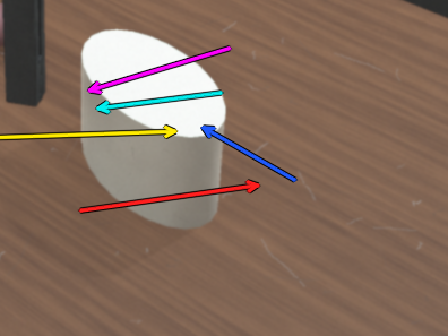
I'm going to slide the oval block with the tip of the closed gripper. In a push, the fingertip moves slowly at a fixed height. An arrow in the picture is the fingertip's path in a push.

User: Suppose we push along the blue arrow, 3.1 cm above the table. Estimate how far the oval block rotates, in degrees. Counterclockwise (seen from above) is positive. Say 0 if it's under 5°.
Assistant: 0

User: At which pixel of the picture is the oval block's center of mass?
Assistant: (149, 125)

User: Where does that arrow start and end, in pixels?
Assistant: From (294, 179) to (203, 127)
